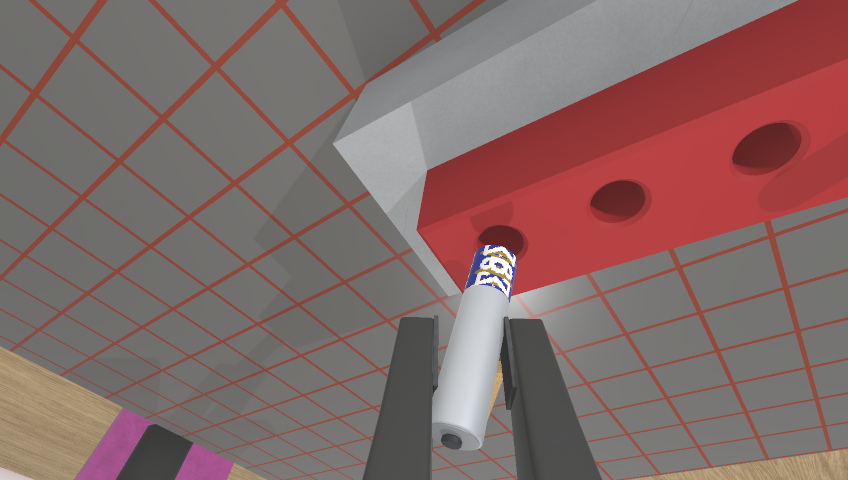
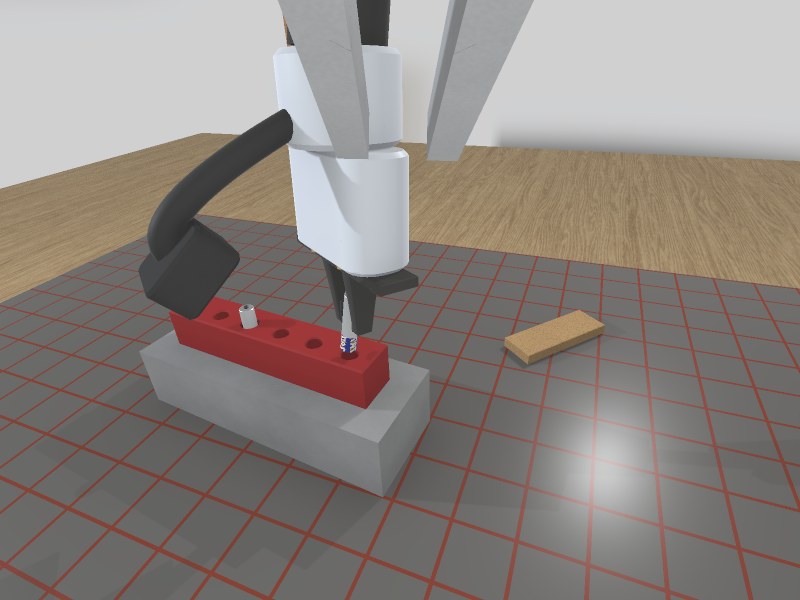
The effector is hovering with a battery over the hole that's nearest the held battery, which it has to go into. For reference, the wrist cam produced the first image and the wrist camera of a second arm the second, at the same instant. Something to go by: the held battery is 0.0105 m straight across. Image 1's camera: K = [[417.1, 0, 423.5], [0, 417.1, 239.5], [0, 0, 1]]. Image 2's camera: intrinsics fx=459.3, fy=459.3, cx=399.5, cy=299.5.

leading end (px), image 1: (495, 259)
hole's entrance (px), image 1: (500, 246)
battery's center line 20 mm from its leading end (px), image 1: (479, 325)
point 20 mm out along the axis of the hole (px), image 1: (504, 305)
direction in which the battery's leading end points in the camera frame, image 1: [0.29, -0.67, 0.68]
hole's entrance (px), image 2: (349, 353)
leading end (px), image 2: (348, 347)
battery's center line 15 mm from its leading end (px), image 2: (350, 330)
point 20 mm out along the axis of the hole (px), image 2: (346, 328)
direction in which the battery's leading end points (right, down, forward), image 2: [-0.13, 0.78, 0.61]
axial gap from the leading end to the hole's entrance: 6.2 mm
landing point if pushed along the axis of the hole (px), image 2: (349, 355)
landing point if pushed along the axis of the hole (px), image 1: (494, 242)
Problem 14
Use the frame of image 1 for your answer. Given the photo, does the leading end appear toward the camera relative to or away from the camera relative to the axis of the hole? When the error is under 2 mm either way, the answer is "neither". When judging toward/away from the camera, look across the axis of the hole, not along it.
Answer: neither
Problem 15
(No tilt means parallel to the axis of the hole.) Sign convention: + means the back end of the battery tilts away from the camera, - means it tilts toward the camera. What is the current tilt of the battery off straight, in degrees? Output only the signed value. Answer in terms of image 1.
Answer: +3
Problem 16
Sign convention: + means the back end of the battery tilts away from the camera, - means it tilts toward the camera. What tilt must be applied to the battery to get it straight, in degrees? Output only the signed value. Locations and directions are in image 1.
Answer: -3
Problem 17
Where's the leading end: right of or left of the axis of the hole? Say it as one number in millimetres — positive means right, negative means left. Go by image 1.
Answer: -1.3
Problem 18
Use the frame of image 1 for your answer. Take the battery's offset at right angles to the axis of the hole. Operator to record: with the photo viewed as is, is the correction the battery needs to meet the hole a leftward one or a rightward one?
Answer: Rightward
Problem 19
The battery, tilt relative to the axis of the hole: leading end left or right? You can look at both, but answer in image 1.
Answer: right
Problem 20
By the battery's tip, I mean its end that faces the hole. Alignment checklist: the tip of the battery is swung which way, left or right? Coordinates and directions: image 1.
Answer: right
